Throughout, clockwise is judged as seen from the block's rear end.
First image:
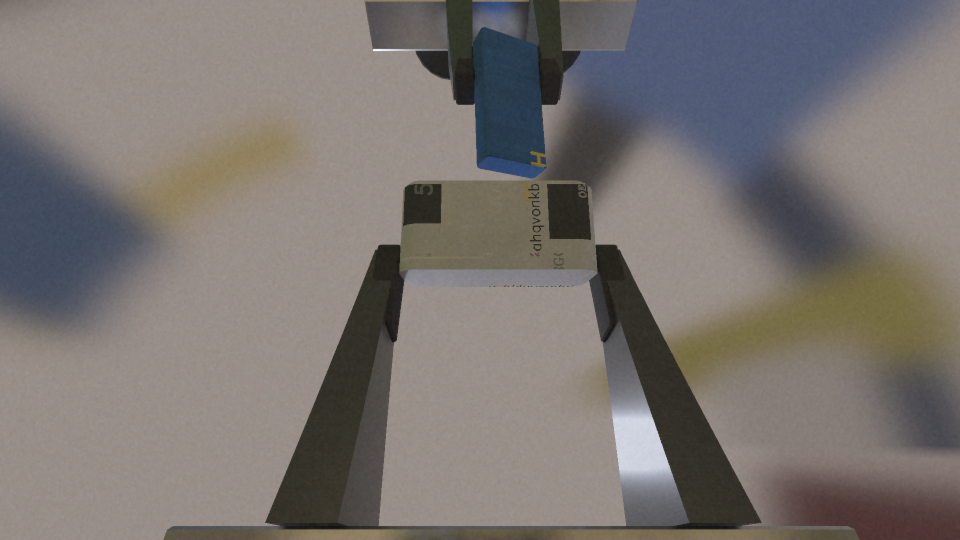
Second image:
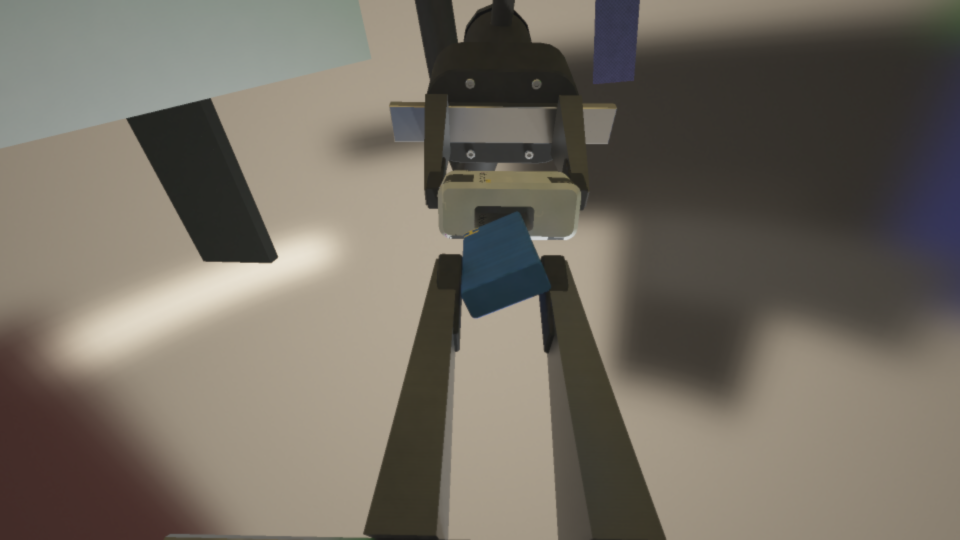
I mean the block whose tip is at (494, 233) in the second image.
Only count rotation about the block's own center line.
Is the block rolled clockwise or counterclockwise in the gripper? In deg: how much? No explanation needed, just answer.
counterclockwise, 24 degrees

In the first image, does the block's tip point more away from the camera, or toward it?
toward
